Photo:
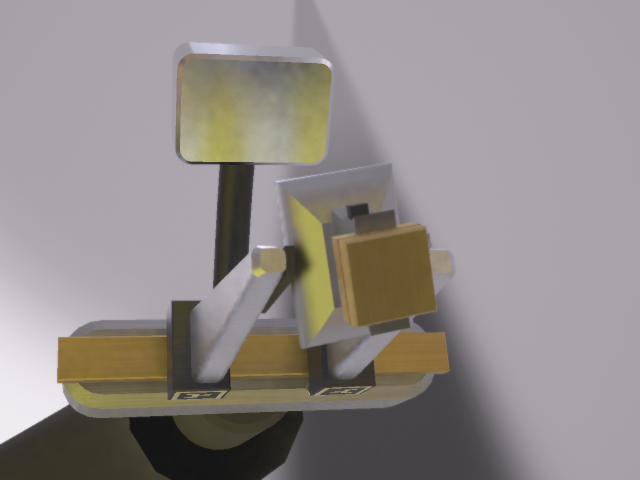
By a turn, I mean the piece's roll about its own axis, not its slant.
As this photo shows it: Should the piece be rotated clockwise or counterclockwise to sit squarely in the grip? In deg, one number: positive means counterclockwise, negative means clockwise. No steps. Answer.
-11

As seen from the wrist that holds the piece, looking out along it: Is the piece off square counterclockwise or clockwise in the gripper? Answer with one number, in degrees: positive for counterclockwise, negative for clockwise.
-11

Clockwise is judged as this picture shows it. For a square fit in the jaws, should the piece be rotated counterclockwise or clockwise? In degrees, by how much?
11 degrees clockwise
